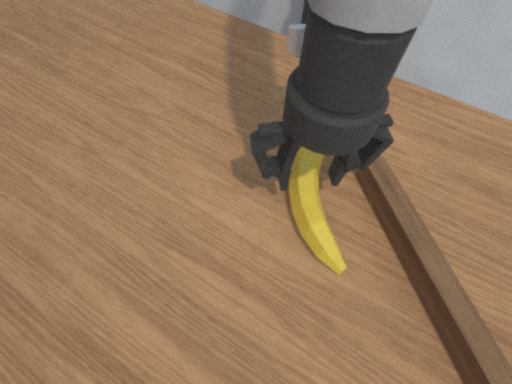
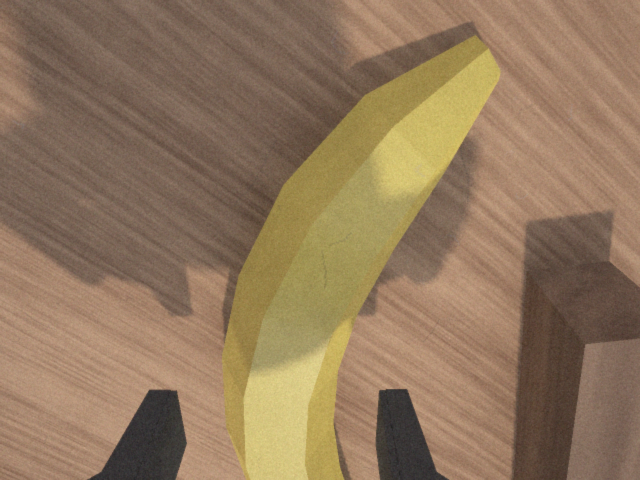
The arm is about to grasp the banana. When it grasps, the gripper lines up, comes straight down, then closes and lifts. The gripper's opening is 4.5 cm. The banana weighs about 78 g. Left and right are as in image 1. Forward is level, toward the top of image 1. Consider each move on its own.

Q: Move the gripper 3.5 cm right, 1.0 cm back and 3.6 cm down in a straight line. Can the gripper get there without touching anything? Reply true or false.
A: false

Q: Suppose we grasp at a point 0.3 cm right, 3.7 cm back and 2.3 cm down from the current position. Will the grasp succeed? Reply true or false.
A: true

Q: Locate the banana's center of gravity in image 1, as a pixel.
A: (310, 191)

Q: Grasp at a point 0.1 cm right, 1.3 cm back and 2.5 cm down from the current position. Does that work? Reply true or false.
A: true

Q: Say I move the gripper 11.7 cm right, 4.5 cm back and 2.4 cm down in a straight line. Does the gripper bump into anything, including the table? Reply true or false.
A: true
